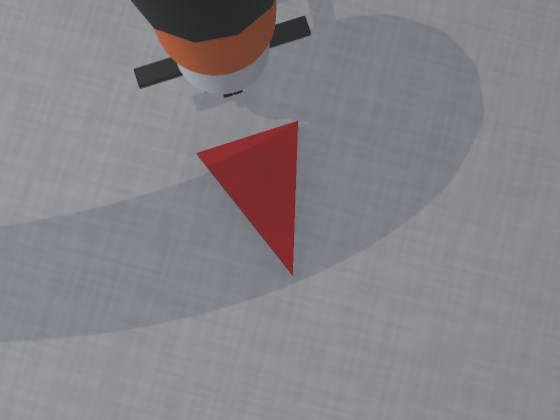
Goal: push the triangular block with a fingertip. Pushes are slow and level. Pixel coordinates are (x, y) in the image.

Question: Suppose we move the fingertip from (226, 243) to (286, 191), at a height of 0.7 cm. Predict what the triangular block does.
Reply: It slides, and turns counterclockwise by about 35° (seen from above).
